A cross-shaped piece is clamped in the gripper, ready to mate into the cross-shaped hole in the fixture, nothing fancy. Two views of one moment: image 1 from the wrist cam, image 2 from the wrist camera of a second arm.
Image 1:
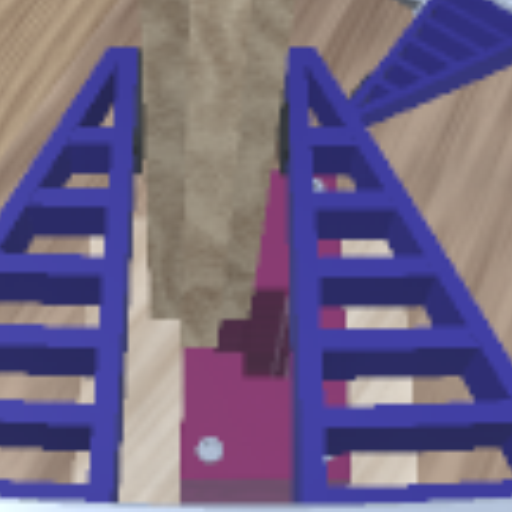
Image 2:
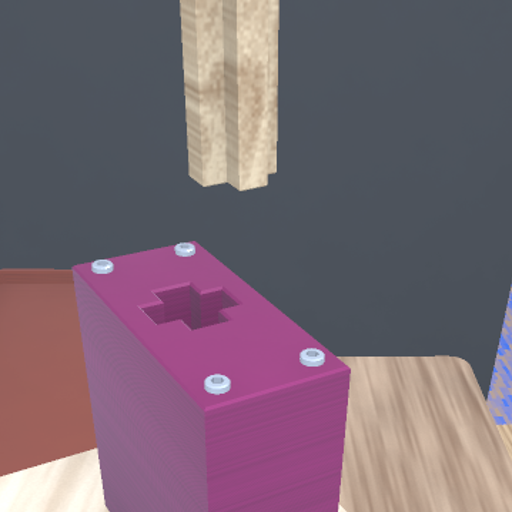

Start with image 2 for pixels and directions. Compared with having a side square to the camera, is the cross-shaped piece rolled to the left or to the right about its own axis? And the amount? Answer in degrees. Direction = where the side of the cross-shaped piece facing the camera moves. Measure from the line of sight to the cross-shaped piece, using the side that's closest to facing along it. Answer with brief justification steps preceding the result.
Across its leading end, its midline runs from (196, 182) to (269, 168)
Square to the camera, that would run from (192, 175) to (274, 175)
So it's rolled about 28° to the right
=> Right, 28 degrees
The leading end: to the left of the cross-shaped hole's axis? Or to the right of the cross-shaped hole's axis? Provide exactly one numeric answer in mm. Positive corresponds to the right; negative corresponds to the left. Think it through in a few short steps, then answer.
Leading end at (233, 175), cross-shaped hole at (190, 304)
Gap along the axis ≈ 23.8 mm
Pushed straight in, it lands at (234, 282)
Its miss has a component of 44.2 px to the right
Scale that way ≈ 4.56 px/mm
Offset = 44.2 / 4.56 = 9.7 mm
=> 9.7
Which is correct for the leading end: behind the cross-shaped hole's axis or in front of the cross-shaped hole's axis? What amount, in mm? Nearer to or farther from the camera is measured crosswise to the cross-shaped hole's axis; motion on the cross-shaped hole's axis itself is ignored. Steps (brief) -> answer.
Image 2: leading end at (233, 175), cross-shaped hole at (190, 304)
Image 1: leading end at (199, 304), cross-shaped hole at (266, 330)
Let g be the gap along the axis, d the offset away from image 2's camera, and s the offset to the right in image 2
s ≈ 9.7 mm
In image 2 it looks 25.8 mm out along the axis: 0.89 g + 0.45 d - 0.01 s = 25.8
In image 1 it looks 2.9 mm out along the axis: 0.4 g - 0.88 d + 0.27 s = 2.9
Solving: g = 23.8 mm, d = 10.5 mm
=> Behind, 10.5 mm
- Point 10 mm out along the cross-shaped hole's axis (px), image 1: (270, 310)
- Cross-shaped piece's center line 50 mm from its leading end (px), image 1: (208, 148)
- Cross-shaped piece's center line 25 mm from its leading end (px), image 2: (230, 41)
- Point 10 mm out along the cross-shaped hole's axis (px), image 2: (188, 260)
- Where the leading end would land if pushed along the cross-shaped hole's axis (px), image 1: (197, 354)
